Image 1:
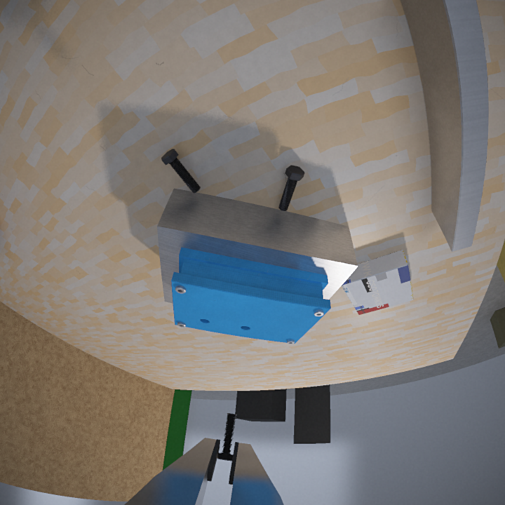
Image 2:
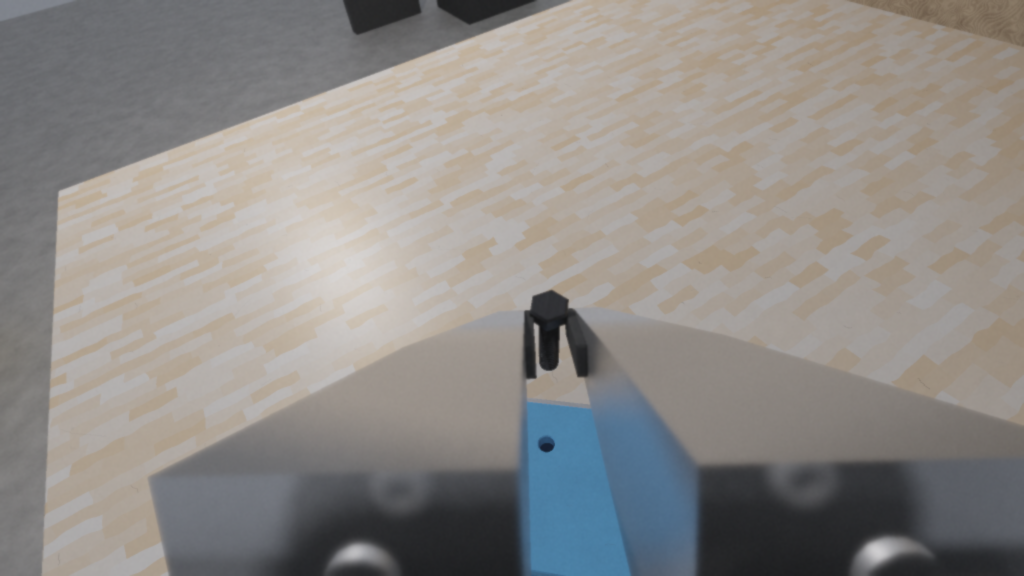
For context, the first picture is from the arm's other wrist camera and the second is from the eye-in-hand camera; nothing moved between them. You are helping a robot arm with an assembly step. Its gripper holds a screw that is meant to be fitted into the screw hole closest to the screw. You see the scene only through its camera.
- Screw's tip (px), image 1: (231, 414)
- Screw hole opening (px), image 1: (245, 328)
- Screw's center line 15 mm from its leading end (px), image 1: (228, 437)
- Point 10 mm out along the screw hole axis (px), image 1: (243, 341)
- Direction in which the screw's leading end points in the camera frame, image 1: [0.11, -0.73, 0.67]
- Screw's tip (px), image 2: (548, 362)
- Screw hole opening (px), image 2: (546, 443)
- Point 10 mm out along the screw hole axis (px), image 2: (545, 432)
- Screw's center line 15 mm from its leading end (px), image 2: (549, 335)
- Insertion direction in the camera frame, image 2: [0.11, 0.66, 0.74]
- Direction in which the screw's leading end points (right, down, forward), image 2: [0.07, 0.63, 0.78]
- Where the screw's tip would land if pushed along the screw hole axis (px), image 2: (554, 445)
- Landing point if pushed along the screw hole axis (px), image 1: (240, 327)

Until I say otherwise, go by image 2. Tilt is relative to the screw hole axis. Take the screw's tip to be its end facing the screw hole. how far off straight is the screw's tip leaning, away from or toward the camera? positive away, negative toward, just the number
+3°

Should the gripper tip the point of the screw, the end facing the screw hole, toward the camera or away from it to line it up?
Toward the camera

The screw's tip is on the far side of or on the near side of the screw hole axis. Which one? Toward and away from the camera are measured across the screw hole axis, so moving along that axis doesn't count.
Near side

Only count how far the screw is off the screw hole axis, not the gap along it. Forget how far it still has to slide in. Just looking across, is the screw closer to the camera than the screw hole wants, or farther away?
closer

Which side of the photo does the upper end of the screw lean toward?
The right.

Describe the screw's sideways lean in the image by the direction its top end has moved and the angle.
Right, 2°
